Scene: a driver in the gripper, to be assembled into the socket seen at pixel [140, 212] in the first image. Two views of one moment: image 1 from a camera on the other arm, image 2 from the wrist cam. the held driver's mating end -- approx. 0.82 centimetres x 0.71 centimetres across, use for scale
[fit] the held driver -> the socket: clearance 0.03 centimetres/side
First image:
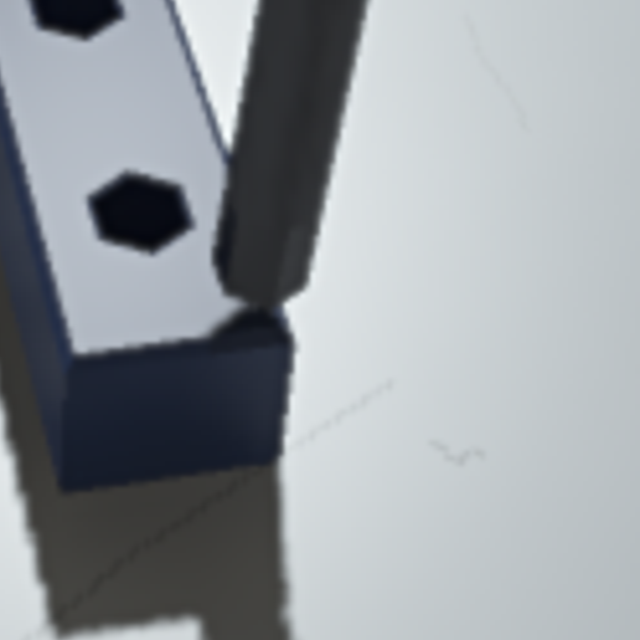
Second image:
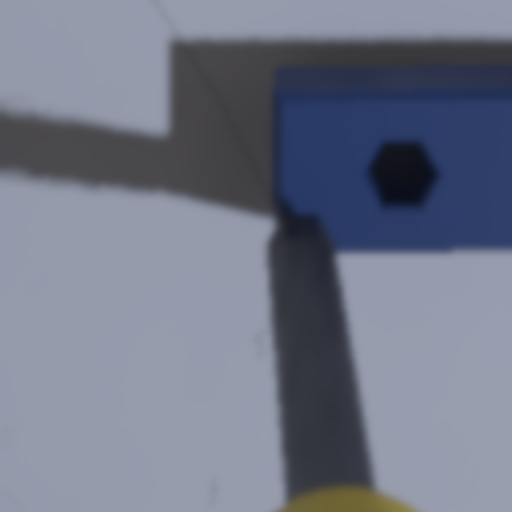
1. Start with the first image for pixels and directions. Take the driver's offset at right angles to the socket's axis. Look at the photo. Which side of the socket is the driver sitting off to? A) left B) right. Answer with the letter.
B
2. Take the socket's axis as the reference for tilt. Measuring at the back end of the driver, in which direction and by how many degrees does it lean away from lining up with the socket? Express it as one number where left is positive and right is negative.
-4°
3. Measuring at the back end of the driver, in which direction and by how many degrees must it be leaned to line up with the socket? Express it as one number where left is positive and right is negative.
+4°
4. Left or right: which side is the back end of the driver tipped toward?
Right
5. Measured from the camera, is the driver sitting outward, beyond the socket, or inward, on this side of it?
Inward
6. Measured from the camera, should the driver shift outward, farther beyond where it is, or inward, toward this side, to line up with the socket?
Outward
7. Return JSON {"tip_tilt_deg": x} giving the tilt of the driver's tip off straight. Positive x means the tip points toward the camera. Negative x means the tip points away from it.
{"tip_tilt_deg": 4}
